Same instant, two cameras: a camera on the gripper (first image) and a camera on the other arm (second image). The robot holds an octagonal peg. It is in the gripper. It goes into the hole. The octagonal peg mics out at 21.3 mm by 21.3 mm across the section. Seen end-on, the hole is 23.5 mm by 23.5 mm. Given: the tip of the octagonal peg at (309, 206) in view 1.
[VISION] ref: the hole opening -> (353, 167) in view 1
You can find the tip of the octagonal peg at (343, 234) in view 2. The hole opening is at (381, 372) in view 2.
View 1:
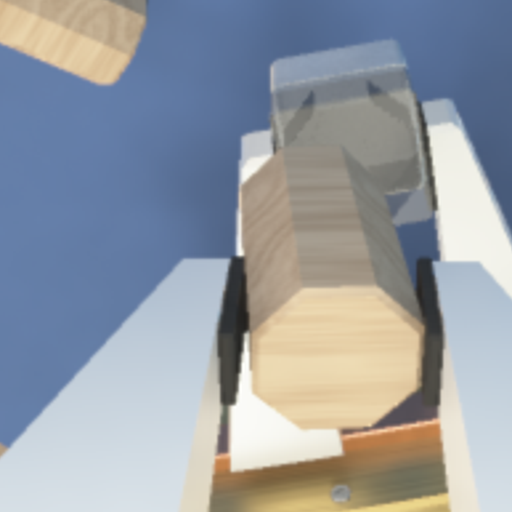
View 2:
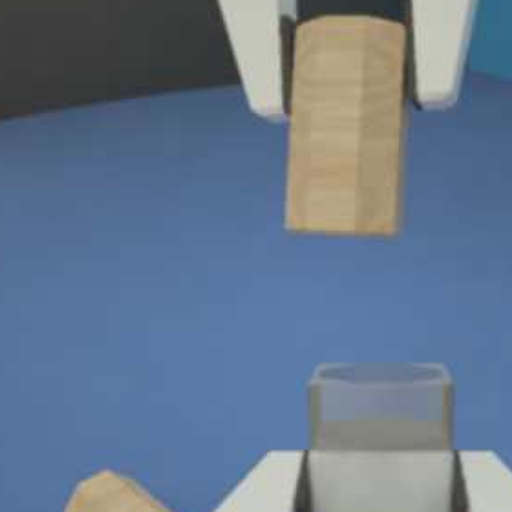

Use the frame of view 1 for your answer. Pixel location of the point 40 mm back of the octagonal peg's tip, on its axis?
(337, 358)
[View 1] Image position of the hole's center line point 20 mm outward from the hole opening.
(361, 218)
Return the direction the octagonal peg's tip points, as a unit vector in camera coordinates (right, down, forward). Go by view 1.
[-0.11, -0.42, 0.90]
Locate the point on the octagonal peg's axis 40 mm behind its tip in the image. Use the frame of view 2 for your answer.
(354, 35)
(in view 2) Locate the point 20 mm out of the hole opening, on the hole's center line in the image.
(381, 267)
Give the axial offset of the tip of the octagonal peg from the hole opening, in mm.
26.4 mm
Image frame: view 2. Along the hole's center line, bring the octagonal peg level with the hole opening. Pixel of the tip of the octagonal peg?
(344, 367)
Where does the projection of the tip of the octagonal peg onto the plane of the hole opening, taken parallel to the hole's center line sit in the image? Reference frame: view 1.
(306, 139)
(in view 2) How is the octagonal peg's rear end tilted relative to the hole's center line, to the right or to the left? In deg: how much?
right, 3°
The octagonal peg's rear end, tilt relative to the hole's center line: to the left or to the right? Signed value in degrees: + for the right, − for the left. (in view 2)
3
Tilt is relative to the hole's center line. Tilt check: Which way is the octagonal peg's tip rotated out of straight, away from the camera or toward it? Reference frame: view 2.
The tip is rotated 2° away from the camera.
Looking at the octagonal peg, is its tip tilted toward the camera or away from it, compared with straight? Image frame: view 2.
away
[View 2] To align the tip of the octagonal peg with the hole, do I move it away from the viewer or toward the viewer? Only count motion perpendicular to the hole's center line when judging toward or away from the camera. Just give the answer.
toward
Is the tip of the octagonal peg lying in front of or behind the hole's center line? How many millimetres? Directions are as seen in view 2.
behind, 7.0 mm
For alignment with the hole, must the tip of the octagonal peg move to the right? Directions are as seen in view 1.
yes
